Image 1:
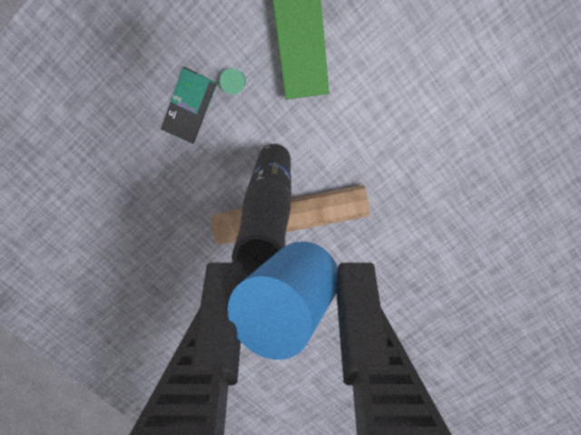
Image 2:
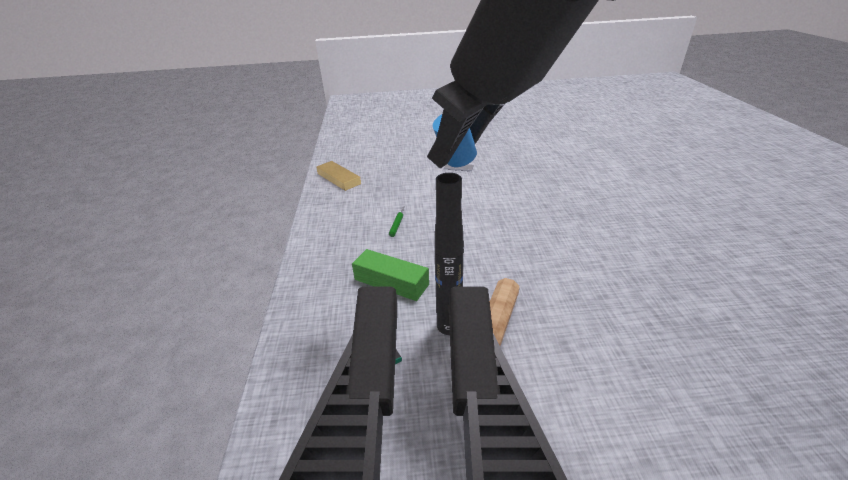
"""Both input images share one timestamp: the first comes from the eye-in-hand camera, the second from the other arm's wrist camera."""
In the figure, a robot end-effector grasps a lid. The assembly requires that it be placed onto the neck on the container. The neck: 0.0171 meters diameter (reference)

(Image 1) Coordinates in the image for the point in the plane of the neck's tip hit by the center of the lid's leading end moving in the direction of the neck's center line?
(304, 260)

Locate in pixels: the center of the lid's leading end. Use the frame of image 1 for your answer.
(305, 274)

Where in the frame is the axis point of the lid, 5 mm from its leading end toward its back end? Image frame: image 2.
(459, 150)

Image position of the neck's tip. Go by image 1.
(258, 259)

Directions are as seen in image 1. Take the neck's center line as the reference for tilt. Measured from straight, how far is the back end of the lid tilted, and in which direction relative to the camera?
6.4°, toward the camera

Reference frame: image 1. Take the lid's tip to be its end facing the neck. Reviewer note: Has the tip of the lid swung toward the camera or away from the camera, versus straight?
The tip has swung 6.4° away from the camera.

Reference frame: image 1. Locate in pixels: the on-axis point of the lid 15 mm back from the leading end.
(288, 295)

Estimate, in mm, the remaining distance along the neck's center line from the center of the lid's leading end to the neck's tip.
9.3 mm

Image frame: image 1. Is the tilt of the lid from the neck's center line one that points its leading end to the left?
No

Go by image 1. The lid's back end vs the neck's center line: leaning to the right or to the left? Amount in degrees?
Left, 20.3 degrees

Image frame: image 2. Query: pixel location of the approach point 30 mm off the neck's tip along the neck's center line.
(448, 133)

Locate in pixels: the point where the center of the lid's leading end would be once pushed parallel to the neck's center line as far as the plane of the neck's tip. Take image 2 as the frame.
(461, 169)

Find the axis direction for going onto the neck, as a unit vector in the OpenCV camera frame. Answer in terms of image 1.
[0.00, -0.37, 0.93]

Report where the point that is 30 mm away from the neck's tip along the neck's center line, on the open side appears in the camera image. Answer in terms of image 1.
(248, 315)

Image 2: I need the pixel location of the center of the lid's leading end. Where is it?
(461, 156)

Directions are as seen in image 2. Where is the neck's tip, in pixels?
(448, 178)

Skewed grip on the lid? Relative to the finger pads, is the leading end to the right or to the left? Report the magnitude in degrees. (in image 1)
Right, 20.0 degrees

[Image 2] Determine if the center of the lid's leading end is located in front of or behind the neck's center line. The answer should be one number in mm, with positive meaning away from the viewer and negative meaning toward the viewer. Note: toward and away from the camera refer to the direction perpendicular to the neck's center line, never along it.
12.5

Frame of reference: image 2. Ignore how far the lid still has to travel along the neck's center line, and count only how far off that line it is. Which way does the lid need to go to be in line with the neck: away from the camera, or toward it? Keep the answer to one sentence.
It needs to go toward the camera.
